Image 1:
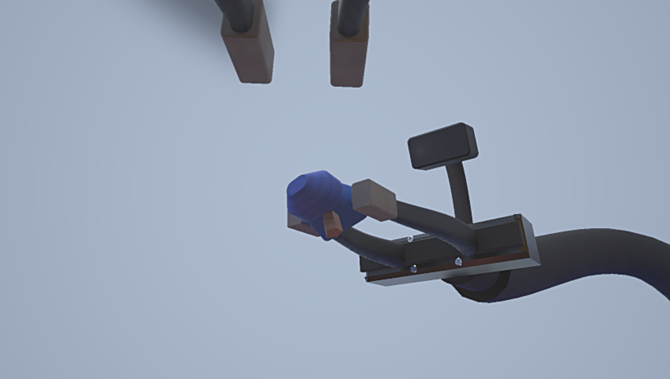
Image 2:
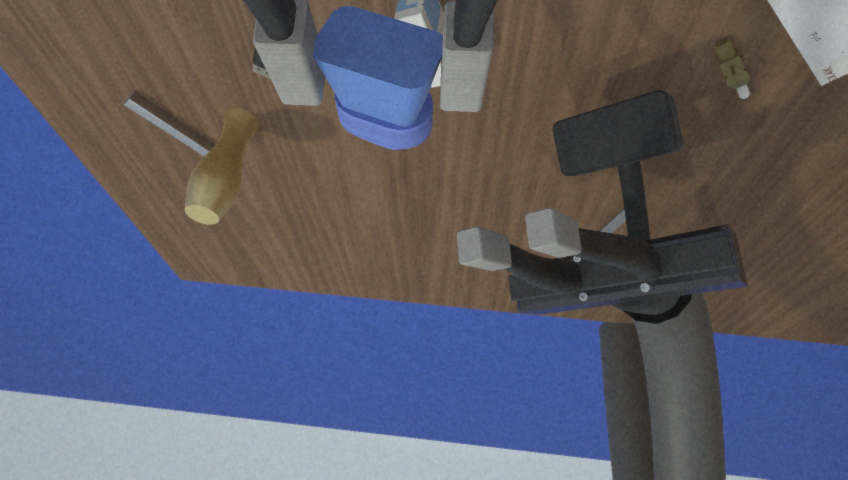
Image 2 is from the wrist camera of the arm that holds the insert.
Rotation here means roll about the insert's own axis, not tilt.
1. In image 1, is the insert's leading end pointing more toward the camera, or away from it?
toward
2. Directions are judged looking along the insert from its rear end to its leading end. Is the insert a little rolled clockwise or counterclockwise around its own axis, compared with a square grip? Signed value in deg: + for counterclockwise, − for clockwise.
-19
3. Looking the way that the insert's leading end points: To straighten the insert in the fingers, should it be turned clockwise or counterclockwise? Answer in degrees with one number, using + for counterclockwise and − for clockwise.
19
